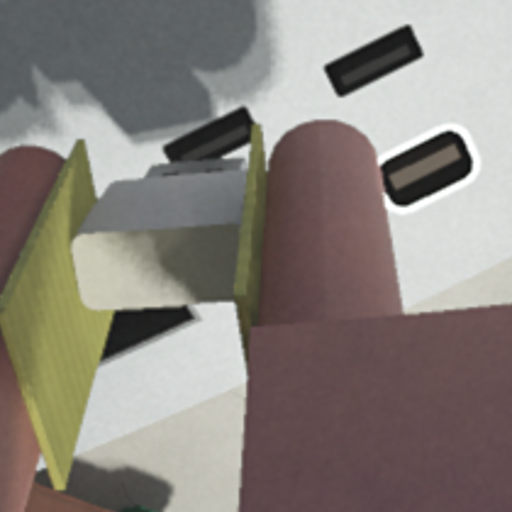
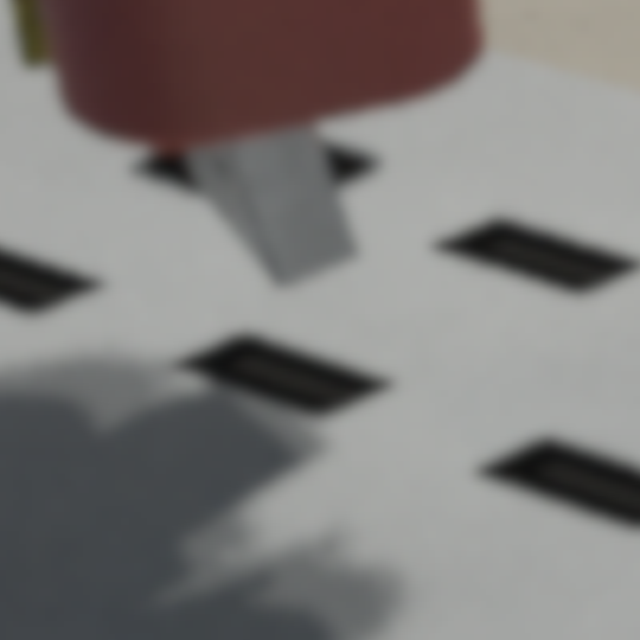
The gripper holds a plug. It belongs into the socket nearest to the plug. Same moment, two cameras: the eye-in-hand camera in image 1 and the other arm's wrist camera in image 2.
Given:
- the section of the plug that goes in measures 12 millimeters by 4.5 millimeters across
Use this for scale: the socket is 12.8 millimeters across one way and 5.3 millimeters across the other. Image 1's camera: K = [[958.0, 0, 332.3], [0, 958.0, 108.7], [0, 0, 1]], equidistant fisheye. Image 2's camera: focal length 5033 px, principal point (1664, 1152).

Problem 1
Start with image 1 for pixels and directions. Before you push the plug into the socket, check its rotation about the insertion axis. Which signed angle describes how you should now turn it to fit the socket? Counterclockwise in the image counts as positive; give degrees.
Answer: +21°
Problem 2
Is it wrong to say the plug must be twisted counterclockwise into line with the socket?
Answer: No
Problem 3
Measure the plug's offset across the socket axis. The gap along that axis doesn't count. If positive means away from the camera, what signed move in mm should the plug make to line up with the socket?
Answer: -1 mm
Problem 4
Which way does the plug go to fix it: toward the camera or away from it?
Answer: Toward the camera, 1 mm.
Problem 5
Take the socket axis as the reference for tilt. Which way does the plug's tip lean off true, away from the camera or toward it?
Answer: Away
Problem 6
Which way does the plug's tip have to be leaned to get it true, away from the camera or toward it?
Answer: Toward
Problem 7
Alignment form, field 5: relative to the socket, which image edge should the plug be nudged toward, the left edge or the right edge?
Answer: Right edge
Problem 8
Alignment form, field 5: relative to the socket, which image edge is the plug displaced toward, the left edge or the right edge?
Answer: Left edge
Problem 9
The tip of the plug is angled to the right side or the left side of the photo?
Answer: It is angled to the right side.
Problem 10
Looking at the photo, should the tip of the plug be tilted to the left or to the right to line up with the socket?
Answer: To the left.
